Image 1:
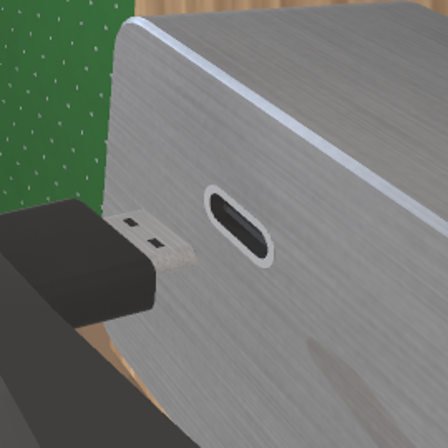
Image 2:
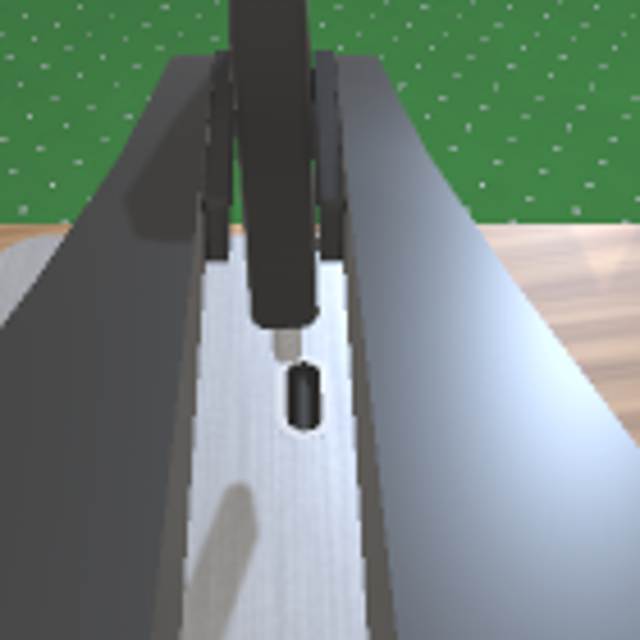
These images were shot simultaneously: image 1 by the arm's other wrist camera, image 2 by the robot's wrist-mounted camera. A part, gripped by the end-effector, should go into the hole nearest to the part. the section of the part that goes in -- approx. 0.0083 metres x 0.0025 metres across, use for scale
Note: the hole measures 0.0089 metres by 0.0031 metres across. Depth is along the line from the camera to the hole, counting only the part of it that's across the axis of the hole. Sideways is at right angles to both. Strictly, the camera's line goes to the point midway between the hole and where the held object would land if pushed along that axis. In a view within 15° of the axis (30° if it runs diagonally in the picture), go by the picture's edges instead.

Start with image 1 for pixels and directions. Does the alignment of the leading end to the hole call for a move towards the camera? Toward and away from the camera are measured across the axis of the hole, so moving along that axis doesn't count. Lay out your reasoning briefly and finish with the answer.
Image 1: leading end at [169, 236], hole at [237, 224]
Image 2: leading end at [287, 329], hole at [303, 395]
Let g be the gap along the axis, d the offset away from image 1's camera, and s the offset downward in image 1
s ≈ 0.7 mm
In image 1 it looks 6.7 mm out along the axis: 0.84 g + 0.54 d = 6.7
In image 2 it looks -1.6 mm across the axis (right is positive): -0.63 d - 0.78 s = -1.6
Solving: g = 6.9 mm, d = 1.7 mm
Final answer: yes
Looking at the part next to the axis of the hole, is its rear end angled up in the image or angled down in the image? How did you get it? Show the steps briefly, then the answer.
Leading end at [169, 236]
10 mm back along its center line: [88, 255]
If it were straight, that would be at [80, 243]
The difference has a component of 13.3 px down in the image
At about 10.59 px/mm, that's 13.3 / 10.59 = 1.3 mm
Its rear end leans asin(1.3 / 10) = 7° that way, so its leading end points up in the image
Final answer: down
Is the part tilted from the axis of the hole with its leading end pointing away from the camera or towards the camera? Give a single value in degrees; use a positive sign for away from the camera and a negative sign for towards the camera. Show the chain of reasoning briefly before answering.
Leading end at [169, 236]
10 mm back along its center line: [88, 255]
If it were straight, that would be at [80, 243]
The difference has a component of 4.2 px towards the camera
At about 4.37 px/mm, that's 4.2 / 4.37 = 1.0 mm
Its rear end leans asin(1.0 / 10) = 6° that way, so its leading end points away from the camera
Final answer: 6
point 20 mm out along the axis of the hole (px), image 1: [57, 237]
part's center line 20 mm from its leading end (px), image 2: [278, 162]
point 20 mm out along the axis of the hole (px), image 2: [306, 215]
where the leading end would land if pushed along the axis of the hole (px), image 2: [286, 388]
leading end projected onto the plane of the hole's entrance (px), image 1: [230, 232]
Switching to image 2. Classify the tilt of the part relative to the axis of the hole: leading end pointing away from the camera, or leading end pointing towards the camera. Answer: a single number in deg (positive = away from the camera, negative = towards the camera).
9
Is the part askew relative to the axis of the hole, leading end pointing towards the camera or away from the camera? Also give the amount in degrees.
9° away
